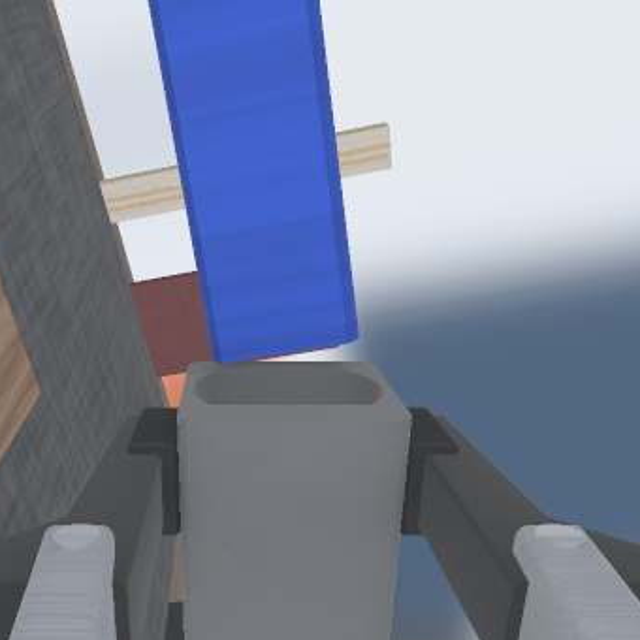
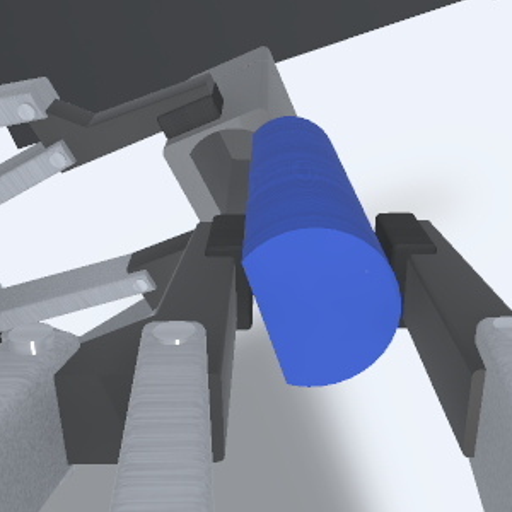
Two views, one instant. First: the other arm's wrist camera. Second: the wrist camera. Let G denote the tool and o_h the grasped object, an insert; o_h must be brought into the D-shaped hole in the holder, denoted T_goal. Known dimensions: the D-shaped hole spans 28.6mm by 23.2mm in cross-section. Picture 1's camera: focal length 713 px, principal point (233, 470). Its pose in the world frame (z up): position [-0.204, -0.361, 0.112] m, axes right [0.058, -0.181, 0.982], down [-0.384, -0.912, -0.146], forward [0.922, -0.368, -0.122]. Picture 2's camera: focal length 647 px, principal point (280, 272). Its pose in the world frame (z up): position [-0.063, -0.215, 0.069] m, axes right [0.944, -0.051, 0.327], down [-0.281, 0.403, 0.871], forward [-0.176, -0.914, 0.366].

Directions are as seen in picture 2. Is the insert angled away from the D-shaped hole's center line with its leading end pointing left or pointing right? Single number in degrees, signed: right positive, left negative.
0
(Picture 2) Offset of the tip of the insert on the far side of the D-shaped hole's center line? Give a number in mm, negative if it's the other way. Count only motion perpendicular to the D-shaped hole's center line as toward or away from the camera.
-6.1
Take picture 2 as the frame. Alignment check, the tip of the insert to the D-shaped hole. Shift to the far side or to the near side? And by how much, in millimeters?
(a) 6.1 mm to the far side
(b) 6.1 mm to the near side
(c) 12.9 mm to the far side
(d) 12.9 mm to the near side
a
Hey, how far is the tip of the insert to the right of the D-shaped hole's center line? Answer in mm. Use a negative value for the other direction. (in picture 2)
14.7
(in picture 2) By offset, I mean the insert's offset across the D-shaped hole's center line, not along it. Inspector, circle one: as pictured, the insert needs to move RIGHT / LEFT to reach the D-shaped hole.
Left
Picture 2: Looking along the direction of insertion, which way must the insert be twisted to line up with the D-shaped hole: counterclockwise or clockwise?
counterclockwise
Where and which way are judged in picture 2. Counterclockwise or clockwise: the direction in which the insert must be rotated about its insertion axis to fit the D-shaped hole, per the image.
counterclockwise
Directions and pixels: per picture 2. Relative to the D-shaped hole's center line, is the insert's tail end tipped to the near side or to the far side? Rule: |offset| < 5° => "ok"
near side
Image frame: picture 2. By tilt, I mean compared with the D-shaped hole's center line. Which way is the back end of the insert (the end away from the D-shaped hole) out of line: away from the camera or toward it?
Toward it
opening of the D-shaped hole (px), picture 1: (287, 387)
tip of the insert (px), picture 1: (285, 346)
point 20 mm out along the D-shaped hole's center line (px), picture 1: (291, 249)
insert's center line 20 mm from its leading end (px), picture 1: (267, 224)
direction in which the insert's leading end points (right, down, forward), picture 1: [0.17, 0.94, 0.30]
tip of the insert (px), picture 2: (289, 162)
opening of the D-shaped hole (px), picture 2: (236, 177)
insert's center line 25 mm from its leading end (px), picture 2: (293, 186)
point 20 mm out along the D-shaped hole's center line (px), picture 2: (232, 210)
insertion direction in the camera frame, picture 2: [-0.01, -0.55, 0.83]
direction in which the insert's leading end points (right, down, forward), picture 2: [-0.02, -0.39, 0.92]
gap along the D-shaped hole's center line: 2.5 mm
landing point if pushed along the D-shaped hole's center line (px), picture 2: (289, 158)
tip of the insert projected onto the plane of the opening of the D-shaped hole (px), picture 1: (284, 361)
